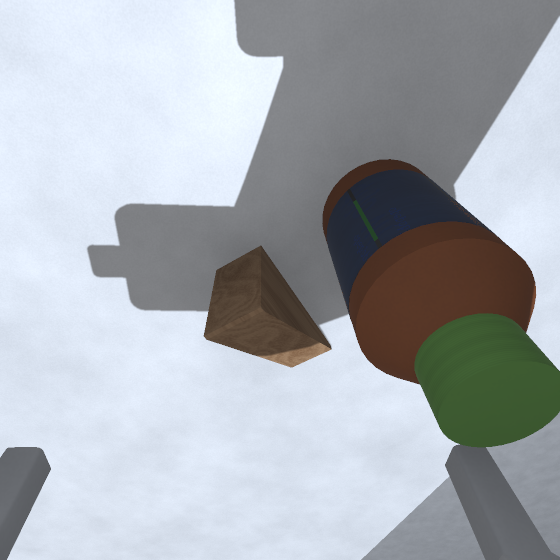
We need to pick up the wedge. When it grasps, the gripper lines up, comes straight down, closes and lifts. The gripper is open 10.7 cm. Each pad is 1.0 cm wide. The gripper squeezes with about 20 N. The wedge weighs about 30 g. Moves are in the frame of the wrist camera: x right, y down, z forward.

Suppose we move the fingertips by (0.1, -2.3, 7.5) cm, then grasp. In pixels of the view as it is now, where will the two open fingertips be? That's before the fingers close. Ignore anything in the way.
(148, 333) and (382, 335)

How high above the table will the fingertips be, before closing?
2.5 cm

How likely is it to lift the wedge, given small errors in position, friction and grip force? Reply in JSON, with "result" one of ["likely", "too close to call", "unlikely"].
{"result": "unlikely"}

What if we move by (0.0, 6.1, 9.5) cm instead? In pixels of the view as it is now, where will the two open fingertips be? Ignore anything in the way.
(159, 495) and (369, 492)

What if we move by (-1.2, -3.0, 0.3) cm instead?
(7, 340) and (401, 344)

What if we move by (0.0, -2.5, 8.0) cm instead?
(149, 327) and (377, 329)

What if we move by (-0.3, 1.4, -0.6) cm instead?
(22, 527) and (447, 519)
